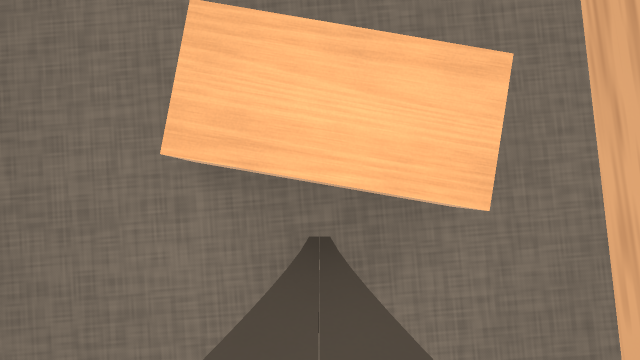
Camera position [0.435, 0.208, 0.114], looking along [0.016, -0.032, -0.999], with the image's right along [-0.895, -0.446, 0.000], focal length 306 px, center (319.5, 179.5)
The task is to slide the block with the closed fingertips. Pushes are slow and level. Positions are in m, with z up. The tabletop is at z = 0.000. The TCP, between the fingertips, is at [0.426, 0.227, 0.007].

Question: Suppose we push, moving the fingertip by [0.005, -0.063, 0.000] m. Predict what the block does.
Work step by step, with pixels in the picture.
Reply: The push goes from [319, 252] to [386, 85].
In the picture, it goes mostly up.
The center of mass is at [335, 114]. Projected to the push's height, it's at [334, 118].
The push's line passes right of the center of mass.
Pushing up, right of the center of mass, turns it counterclockwise.
Answer: It slides, and turns counterclockwise by about 40° (seen from above).

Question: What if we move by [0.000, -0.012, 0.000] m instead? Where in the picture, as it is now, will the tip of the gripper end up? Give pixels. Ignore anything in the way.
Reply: [334, 221]

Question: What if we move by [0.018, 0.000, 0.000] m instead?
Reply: [273, 229]

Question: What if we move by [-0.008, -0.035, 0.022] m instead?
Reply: [403, 166]
